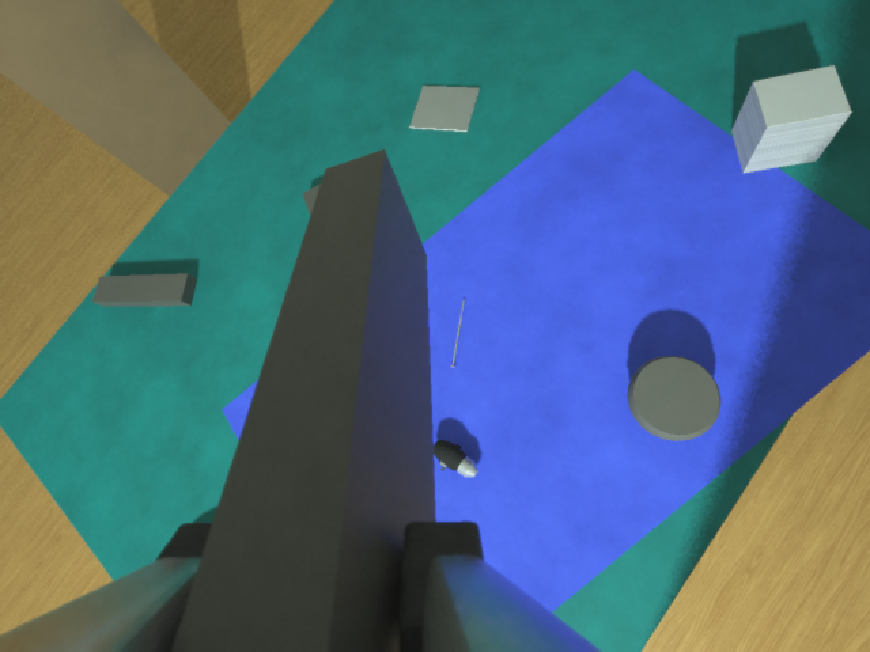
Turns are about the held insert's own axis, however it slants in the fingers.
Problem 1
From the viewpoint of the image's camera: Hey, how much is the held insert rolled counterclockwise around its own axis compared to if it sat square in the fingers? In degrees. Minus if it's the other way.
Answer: +19
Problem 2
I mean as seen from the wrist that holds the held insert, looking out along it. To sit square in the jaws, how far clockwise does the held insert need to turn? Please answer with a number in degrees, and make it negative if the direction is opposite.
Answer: +19
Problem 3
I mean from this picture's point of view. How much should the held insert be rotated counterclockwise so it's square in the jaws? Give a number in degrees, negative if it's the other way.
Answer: -19
